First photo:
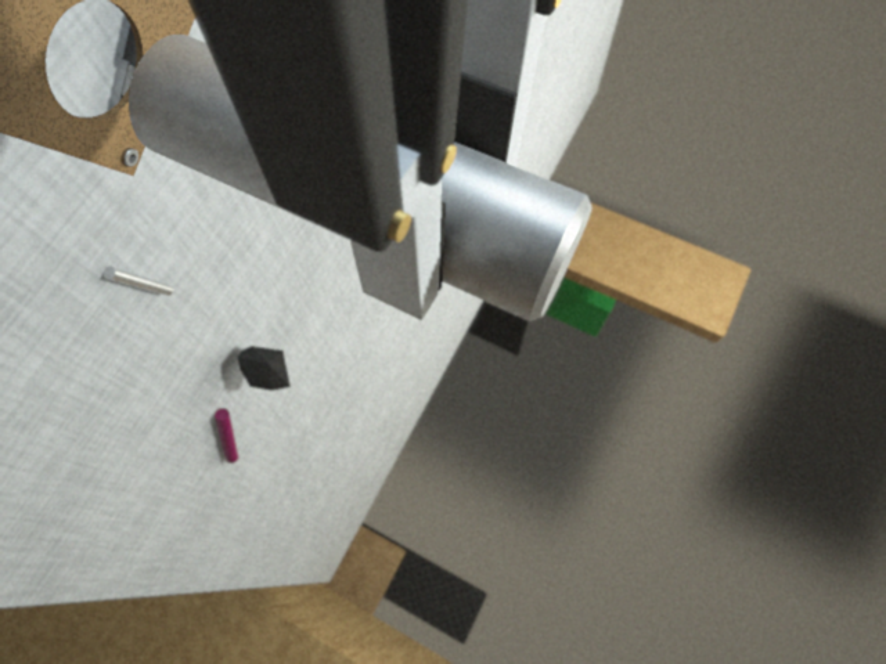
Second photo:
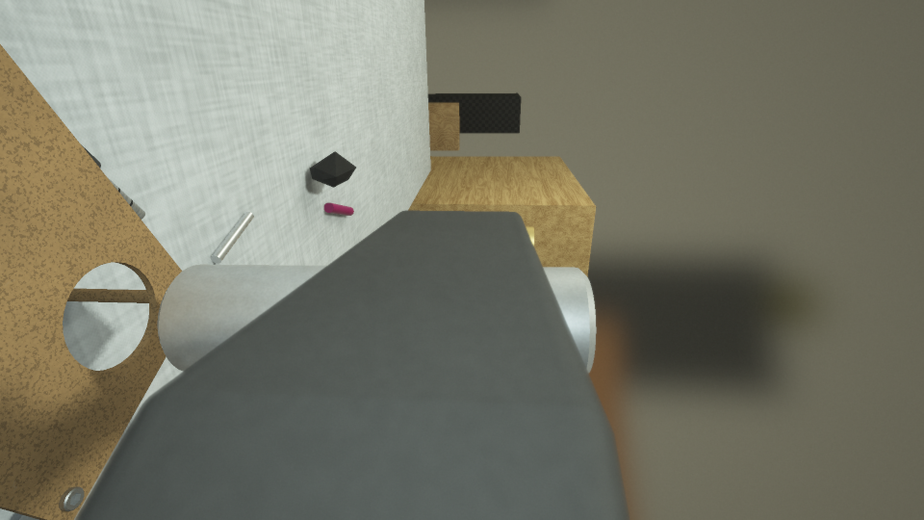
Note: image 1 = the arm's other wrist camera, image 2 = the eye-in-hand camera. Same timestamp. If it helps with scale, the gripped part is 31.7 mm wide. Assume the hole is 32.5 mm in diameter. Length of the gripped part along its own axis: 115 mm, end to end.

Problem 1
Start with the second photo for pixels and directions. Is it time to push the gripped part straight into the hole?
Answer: Yes. It's lined up and straight, so push it straight in.
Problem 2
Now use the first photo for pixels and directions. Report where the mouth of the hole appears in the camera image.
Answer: (98, 62)
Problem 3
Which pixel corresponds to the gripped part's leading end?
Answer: (168, 93)
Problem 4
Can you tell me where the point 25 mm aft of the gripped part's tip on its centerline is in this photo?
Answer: (245, 126)
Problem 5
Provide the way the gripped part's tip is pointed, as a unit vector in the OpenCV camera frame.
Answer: [-0.89, -0.42, 0.20]
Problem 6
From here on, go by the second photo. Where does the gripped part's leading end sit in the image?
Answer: (192, 317)
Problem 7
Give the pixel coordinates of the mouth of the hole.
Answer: (115, 315)
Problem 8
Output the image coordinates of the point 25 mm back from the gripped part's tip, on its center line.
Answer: (273, 318)
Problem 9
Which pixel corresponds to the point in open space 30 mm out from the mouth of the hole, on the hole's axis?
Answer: (210, 318)
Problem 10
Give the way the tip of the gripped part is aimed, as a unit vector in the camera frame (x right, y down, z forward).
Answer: [-1.00, -0.01, 0.06]
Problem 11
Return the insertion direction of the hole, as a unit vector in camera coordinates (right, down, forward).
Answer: [-1.00, -0.02, 0.06]
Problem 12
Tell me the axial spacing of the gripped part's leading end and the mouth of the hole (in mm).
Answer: 24 mm
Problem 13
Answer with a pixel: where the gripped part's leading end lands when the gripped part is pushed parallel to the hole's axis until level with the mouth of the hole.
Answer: (116, 315)
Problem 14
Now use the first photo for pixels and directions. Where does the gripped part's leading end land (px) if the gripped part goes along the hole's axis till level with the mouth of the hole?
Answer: (98, 63)
